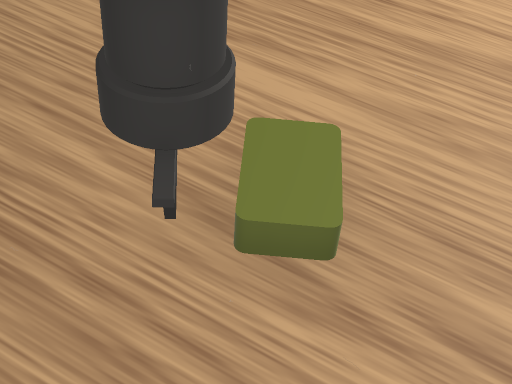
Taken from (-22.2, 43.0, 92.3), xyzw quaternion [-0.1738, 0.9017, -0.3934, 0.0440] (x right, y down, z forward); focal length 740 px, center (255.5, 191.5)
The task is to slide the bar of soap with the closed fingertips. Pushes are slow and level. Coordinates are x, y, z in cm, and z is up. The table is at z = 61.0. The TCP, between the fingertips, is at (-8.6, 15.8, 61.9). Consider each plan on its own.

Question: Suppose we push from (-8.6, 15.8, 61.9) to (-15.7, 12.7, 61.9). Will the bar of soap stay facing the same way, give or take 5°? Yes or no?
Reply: No

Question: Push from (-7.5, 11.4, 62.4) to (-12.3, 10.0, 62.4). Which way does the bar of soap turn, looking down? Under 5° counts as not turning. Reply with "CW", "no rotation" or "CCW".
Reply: CW

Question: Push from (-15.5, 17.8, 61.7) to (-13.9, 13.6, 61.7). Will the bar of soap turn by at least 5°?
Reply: Yes.
